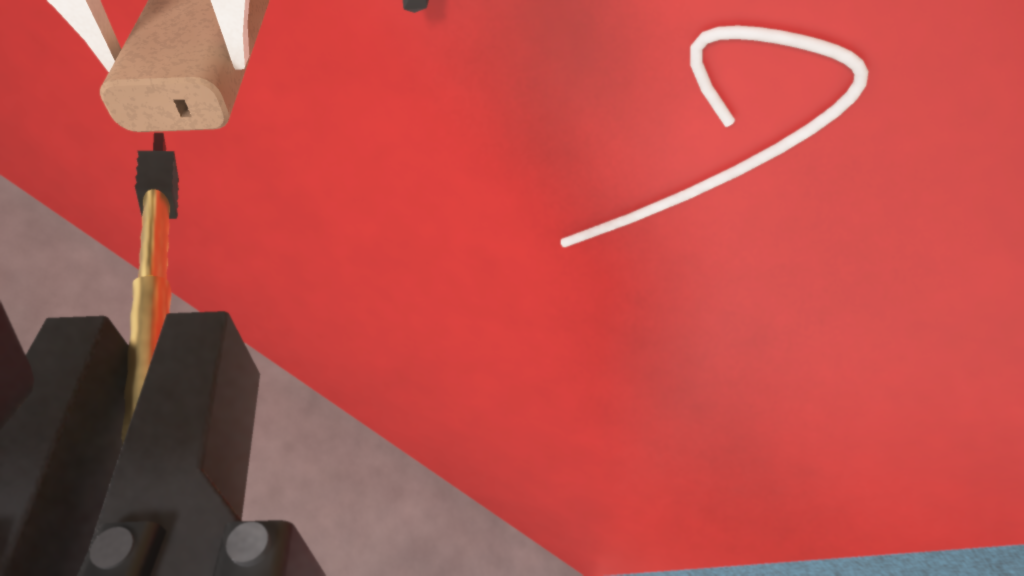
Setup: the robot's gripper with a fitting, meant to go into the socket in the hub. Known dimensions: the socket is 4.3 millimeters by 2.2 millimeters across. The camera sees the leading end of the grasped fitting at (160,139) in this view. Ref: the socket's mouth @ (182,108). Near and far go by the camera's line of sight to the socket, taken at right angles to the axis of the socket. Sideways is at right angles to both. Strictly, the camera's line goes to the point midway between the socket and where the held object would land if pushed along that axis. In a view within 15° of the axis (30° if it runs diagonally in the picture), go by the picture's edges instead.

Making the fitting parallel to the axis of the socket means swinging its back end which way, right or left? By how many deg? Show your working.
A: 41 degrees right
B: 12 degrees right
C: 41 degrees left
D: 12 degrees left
Leading end at (160,139)
30 mm back along its center line: (153,259)
If it were straight, that would be at (111,255)
The difference has a component of 41.0 px right
At about 6.67 px/mm, that's 41.0 / 6.67 = 6.1 mm
Its back end leans asin(6.1 / 30) = 12° that way, so its leading end points left
Answer: D
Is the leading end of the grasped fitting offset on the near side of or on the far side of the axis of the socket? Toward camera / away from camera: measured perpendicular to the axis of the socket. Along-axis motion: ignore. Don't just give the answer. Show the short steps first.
Leading end at (160,139), socket at (182,108)
Gap along the axis ≈ 11.7 mm
Pushed straight in, it lands at (175,103)
Its miss has a component of 2.3 px to the near side
Scale that way ≈ 3.71 px/mm
Offset = 2.3 / 3.71 = 0.6 mm
Answer: near side
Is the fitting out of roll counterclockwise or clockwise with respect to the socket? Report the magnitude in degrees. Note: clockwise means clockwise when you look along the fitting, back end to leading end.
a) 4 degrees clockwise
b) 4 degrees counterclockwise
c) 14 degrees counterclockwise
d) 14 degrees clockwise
d
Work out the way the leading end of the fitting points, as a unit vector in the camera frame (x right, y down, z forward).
[-0.24, -0.79, 0.57]
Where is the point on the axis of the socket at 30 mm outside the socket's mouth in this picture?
(140,211)
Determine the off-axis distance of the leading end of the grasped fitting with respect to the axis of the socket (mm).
1.6 mm
